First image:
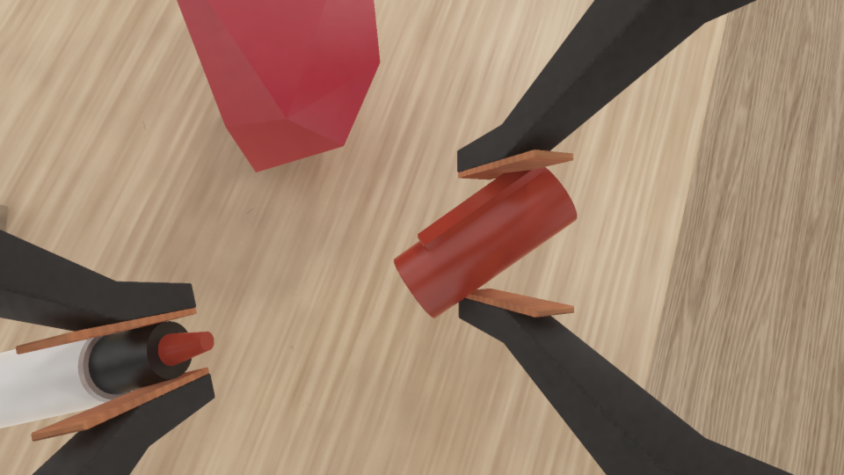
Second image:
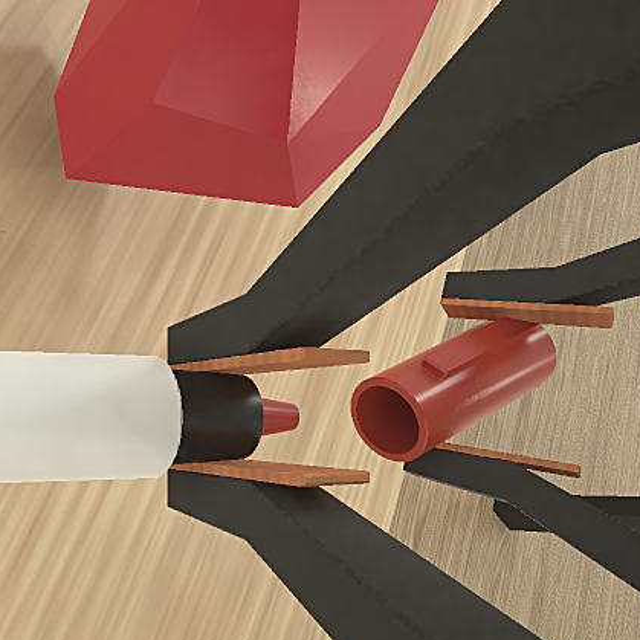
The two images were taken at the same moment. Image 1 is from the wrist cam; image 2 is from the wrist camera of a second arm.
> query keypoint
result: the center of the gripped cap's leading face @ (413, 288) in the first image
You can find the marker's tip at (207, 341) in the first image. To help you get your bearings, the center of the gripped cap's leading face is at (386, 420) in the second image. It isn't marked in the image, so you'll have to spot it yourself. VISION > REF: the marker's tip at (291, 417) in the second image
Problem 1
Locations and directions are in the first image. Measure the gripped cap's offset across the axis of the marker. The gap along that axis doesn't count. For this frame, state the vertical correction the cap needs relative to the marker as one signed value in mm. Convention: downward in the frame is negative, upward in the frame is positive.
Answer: -0.7 mm
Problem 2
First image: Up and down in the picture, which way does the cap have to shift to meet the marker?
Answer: Down
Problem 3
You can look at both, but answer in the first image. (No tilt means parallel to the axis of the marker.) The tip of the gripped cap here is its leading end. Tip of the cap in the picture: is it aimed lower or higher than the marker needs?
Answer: lower
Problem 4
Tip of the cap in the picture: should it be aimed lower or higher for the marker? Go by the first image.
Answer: higher
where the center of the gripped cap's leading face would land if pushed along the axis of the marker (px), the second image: (208, 420)
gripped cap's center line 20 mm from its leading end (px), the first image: (473, 247)
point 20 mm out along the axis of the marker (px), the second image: (389, 417)
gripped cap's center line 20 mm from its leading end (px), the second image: (444, 389)
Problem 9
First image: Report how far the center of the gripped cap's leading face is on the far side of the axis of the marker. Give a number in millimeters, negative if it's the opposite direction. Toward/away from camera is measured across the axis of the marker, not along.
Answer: 26.8
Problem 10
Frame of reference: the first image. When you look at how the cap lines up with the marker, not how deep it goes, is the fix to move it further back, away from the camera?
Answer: No
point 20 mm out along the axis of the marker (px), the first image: (286, 322)
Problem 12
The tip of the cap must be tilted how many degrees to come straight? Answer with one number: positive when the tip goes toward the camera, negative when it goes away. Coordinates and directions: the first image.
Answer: -4°
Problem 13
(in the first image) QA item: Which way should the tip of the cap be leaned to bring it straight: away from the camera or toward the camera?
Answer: The tip should be leaned 4° away from the camera.
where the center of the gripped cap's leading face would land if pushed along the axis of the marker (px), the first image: (271, 322)
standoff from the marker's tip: 44.4 mm
